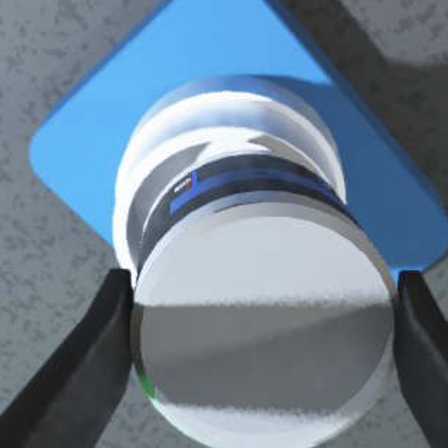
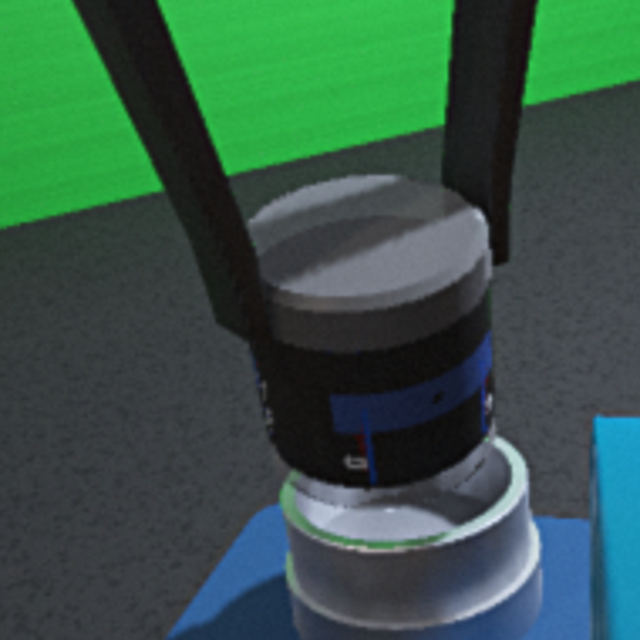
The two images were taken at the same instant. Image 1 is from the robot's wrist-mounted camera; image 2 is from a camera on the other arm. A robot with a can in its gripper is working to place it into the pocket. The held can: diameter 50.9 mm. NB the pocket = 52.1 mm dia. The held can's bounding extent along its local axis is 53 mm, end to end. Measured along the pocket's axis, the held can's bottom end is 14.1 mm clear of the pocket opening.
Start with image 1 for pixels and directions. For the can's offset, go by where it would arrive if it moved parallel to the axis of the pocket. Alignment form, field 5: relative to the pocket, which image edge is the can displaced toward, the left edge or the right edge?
Right edge
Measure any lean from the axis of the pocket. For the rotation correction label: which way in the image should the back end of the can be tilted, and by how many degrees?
Left, 5°
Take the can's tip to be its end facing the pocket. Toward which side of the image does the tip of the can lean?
Left
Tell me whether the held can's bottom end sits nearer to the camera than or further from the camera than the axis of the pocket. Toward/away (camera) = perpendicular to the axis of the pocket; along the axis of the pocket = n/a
Nearer
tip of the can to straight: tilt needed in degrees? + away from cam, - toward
-11°
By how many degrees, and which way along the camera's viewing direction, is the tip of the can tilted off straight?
11° away from the camera
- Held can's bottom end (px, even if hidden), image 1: x=247, y=253
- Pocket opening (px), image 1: x=227, y=238
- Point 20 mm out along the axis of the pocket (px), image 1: x=224, y=276
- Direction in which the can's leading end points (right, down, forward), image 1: [-0.07, -0.38, 0.92]
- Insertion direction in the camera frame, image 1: [0.02, -0.54, 0.84]
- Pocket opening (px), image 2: x=403, y=479
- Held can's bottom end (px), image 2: x=383, y=439
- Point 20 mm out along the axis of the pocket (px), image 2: x=393, y=404
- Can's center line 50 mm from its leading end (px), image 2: x=359, y=245
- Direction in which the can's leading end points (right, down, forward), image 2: [0.09, 0.76, 0.65]
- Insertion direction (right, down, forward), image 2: [0.11, 0.87, 0.48]
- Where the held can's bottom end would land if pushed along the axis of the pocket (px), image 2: x=390, y=492
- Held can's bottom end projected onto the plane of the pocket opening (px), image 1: x=248, y=227
